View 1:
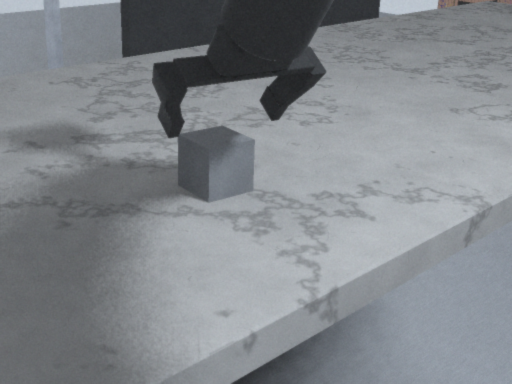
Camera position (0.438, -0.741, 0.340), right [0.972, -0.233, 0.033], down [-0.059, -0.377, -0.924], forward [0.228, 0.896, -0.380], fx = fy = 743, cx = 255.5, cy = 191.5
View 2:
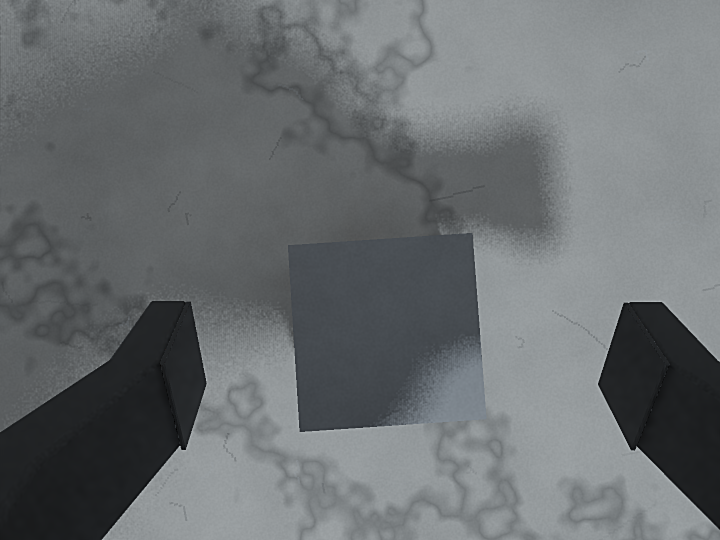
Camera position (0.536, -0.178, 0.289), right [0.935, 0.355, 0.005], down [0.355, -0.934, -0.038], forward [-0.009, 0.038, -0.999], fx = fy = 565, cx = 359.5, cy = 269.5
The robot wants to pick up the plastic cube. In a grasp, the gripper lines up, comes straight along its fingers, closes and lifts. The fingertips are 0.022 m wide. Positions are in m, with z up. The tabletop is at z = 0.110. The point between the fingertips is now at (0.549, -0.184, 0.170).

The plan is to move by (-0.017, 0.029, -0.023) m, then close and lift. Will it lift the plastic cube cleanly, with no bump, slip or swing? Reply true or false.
true

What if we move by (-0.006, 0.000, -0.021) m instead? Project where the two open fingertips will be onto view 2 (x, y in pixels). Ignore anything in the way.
(199, 327) and (547, 327)

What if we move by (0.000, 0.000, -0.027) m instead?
(228, 334) and (562, 335)

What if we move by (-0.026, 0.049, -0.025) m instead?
(201, 119) and (536, 120)
